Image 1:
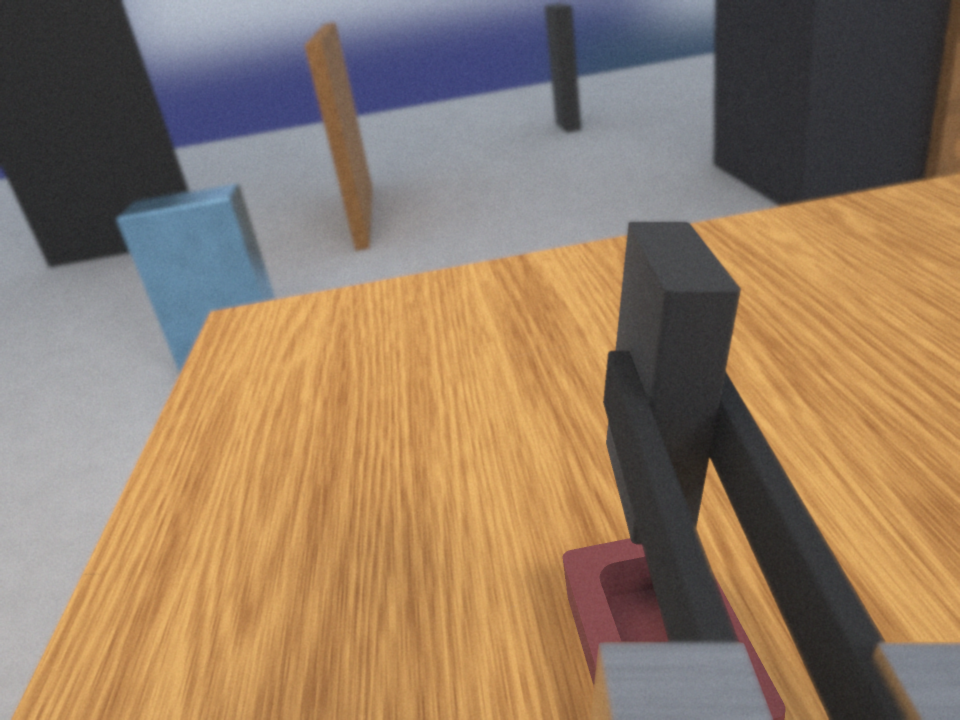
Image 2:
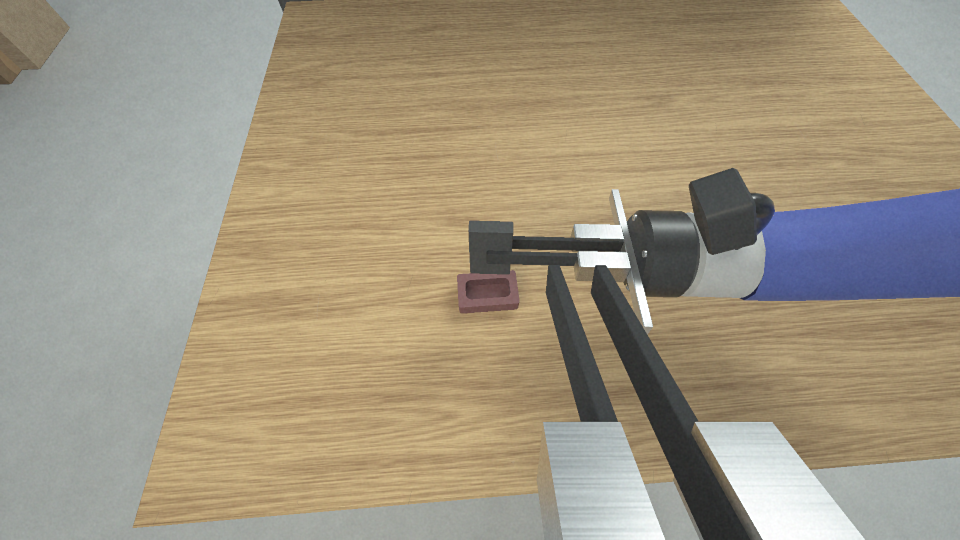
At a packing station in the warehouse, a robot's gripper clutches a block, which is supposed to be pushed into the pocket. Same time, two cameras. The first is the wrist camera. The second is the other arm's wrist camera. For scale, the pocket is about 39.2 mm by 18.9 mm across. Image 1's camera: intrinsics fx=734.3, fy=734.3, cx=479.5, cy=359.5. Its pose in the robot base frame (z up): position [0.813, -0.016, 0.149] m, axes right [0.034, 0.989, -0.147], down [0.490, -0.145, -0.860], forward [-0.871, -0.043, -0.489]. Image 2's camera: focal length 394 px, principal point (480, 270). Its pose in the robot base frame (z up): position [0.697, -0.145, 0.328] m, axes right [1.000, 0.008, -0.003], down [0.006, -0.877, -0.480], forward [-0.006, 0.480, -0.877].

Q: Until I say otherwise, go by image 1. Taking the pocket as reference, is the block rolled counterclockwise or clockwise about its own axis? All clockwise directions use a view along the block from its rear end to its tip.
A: clockwise
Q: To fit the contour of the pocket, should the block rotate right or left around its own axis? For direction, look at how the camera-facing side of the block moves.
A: right
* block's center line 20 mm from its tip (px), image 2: (490, 252)
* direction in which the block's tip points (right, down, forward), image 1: [0.00, 0.88, 0.48]
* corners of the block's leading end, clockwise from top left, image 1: (605, 440), (657, 440), (695, 544), (632, 544)
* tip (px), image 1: (645, 487)
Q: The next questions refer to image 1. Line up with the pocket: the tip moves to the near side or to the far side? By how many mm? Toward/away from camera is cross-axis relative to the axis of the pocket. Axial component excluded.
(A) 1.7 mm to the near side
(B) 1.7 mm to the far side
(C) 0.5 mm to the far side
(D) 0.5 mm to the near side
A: B
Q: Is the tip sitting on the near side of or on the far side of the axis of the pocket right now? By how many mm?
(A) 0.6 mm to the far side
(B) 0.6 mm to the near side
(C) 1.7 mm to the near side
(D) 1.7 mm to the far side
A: C
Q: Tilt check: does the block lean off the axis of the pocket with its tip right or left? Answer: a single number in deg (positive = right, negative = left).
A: -8.2
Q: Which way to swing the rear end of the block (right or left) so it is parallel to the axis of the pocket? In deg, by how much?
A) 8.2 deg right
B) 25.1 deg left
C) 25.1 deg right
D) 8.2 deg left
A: D
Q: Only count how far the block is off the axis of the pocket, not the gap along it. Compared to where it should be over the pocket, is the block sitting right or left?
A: left
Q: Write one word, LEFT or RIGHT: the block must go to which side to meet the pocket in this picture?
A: RIGHT
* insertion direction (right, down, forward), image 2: [0.00, 0.48, 0.88]
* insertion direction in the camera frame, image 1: [0.15, 0.86, 0.49]
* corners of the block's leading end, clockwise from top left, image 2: (470, 262), (509, 263), (509, 274), (470, 273)
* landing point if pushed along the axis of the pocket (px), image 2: (489, 290)
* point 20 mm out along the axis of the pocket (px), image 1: (656, 556)
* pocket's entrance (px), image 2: (487, 288)
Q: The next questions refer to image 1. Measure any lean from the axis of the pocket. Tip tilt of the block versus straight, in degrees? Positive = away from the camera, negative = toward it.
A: -2.1°
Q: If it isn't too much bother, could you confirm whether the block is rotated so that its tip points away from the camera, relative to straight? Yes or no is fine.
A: No
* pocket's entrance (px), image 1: (659, 622)
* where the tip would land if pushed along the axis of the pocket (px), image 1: (652, 628)
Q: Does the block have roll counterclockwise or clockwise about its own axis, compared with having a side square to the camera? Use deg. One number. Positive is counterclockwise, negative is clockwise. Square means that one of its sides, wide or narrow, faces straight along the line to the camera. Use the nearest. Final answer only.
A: 15.9
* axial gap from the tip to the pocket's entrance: 39.8 mm
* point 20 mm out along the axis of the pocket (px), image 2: (488, 277)
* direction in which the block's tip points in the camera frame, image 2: [0.01, 0.60, 0.80]
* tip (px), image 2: (490, 268)
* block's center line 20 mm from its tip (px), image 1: (658, 399)
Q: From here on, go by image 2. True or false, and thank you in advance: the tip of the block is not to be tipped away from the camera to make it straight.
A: False
